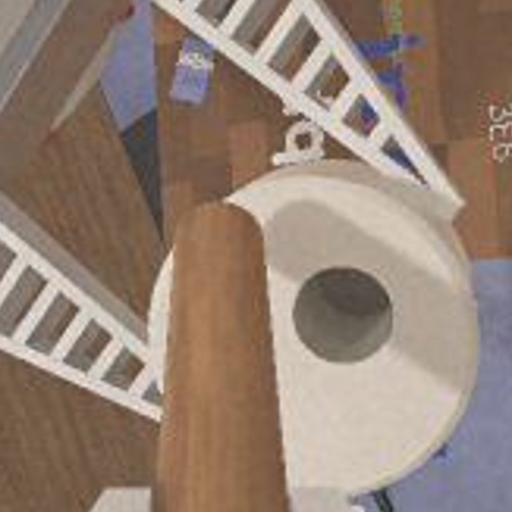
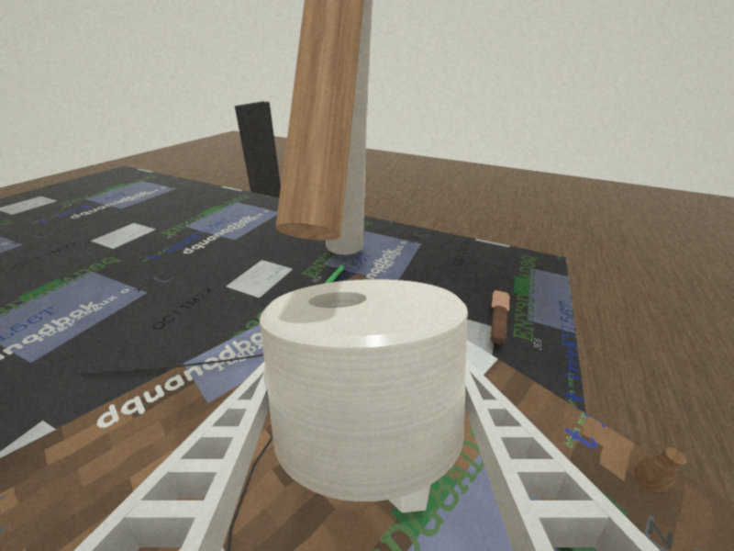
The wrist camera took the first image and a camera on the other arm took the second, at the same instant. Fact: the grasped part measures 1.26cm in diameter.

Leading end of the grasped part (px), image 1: (219, 241)
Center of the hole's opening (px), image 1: (342, 315)
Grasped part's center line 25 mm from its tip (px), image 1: (219, 330)
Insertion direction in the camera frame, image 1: [0.19, -0.14, 0.97]
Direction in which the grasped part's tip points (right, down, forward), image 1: [-0.01, -0.42, 0.91]
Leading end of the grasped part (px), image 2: (308, 232)
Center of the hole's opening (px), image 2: (337, 299)
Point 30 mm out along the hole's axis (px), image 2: (331, 185)
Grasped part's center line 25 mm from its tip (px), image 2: (322, 114)
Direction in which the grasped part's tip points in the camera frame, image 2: [-0.09, 0.99, -0.12]
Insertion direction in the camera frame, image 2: [0.04, 0.98, 0.20]
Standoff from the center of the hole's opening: 19.7 mm
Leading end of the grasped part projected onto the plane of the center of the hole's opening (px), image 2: (315, 327)
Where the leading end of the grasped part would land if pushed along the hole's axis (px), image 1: (243, 222)
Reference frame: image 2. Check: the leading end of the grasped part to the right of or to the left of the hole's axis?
Left
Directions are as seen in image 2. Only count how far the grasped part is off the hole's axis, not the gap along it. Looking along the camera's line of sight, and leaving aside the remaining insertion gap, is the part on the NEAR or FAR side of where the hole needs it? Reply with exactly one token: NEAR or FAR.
NEAR
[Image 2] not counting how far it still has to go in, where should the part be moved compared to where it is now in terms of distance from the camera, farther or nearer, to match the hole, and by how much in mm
farther, 20.6 mm
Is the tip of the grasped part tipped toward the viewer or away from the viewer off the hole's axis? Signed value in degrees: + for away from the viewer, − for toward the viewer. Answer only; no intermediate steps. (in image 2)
-17.8
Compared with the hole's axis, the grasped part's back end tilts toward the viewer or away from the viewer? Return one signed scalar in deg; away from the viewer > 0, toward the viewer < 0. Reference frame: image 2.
17.8
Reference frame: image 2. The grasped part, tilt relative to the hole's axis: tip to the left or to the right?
Left
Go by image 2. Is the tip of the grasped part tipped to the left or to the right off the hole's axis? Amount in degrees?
Left, 9.5 degrees
